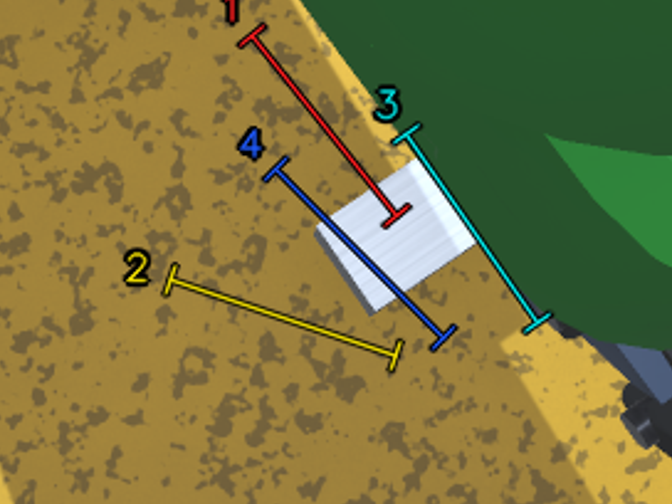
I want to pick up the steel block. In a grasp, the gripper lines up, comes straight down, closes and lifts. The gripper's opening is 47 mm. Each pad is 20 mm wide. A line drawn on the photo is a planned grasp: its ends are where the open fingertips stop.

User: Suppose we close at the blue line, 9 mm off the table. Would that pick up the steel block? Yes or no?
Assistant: Yes
